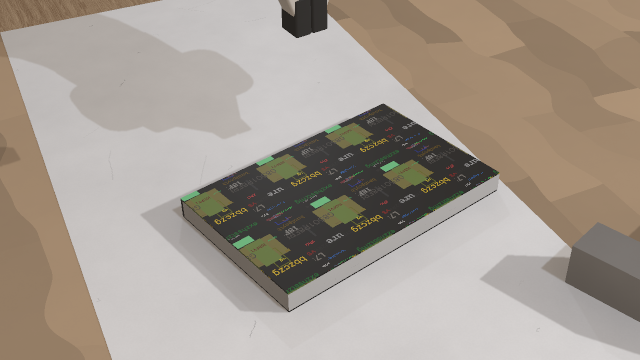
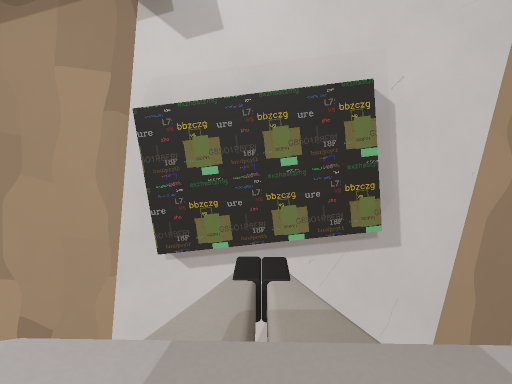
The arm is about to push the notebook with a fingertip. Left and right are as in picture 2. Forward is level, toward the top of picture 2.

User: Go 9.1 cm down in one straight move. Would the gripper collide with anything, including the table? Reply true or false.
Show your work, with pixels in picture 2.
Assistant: Path of the gripper's tip: (261, 275) to (261, 218)
Height above the table: 9.5 cm to 0.3 cm
After 8.2 cm, a finger hits the notebook at (259, 211).
Answer: true
